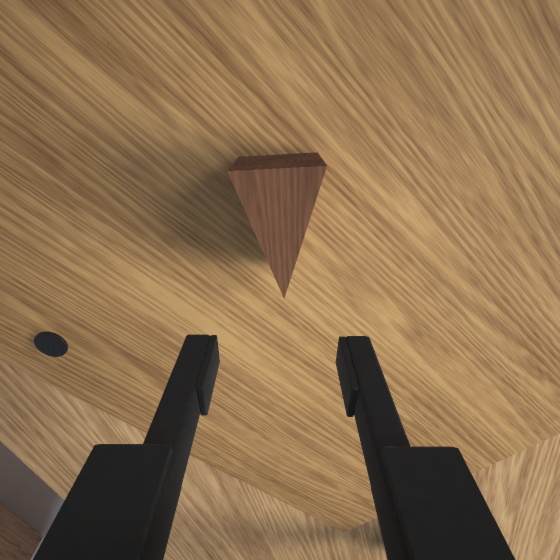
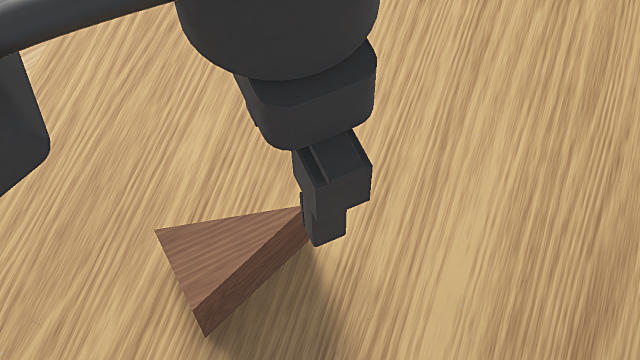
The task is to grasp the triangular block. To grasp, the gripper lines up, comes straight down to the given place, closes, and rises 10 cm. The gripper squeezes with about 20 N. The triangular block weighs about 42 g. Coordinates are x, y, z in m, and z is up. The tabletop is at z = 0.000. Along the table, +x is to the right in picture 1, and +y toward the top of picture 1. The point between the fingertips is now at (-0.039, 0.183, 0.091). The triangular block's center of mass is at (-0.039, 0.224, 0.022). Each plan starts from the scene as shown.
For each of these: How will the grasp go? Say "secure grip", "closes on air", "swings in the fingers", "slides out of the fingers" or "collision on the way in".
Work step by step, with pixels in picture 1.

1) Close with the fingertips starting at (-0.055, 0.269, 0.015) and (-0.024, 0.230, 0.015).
Open fingertips: (246, 111) and (306, 191)
Their height above the table: 0.015 m
Way in: a finger hits the triangular block at (308, 224).
Answer: collision on the way in

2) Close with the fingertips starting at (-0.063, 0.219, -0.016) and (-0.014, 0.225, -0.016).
Open fingertips: (242, 195) and (318, 187)
Their height above the table: -0.016 m
Way in: a finger hits the table at (324, 181).
Answer: collision on the way in
